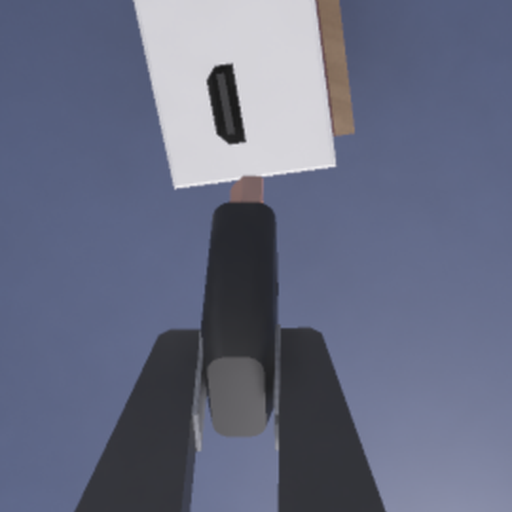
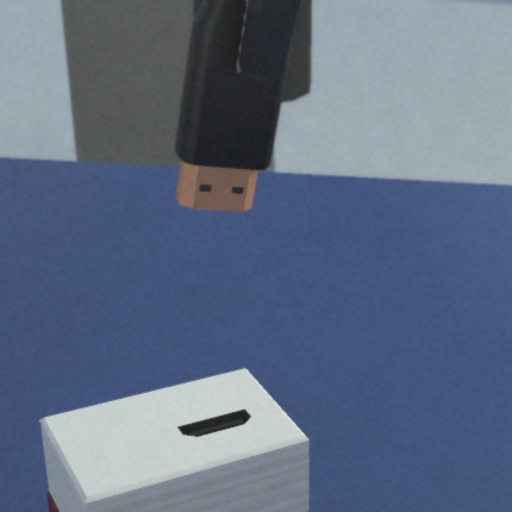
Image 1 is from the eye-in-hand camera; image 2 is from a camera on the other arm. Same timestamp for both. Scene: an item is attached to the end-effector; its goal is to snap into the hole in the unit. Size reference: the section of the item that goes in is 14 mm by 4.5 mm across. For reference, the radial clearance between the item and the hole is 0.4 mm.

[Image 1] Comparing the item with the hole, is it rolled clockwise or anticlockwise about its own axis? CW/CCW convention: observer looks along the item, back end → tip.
Clockwise
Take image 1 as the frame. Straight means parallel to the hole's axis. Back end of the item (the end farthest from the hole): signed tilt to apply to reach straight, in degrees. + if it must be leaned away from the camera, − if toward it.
-11°
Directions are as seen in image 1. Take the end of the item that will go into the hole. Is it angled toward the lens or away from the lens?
Toward the lens
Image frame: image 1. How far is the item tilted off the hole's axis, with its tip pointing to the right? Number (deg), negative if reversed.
-1
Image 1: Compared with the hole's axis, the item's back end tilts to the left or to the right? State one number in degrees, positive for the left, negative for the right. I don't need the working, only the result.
-1
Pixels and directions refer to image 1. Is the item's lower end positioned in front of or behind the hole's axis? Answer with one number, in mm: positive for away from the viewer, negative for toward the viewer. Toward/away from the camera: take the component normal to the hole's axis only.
+2
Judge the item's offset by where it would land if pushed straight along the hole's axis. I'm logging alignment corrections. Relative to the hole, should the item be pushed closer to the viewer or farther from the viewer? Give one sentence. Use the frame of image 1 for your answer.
It should be pushed closer to the viewer.
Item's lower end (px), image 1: [248, 215]
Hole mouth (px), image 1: [225, 105]
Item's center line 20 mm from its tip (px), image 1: [243, 300]
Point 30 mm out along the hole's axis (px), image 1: [215, 163]
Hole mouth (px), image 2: [216, 424]
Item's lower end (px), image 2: [215, 206]
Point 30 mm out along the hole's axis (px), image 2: [210, 290]
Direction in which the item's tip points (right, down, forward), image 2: [-0.20, 0.89, 0.40]
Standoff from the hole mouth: 44 mm
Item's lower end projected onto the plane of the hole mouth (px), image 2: [222, 407]
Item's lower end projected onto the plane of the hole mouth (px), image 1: [256, 120]
